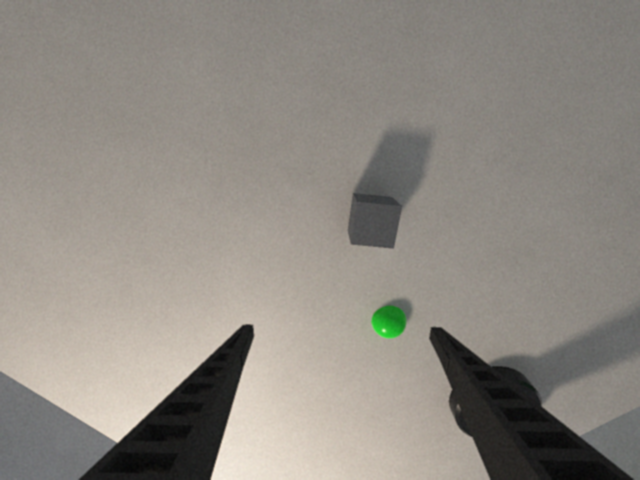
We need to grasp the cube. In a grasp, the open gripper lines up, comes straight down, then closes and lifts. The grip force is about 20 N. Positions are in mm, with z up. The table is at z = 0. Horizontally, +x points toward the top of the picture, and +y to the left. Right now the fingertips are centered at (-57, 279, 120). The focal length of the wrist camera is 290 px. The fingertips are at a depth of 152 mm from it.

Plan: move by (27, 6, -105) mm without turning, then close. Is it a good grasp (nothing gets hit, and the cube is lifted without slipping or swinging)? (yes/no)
no

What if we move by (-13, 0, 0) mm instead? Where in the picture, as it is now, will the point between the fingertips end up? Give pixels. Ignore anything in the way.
(340, 352)

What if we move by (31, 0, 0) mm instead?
(343, 278)

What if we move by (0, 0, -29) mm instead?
(338, 301)

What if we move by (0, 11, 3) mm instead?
(319, 334)

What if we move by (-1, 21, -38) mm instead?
(305, 295)

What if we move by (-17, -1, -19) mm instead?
(341, 334)

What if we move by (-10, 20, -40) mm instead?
(307, 304)
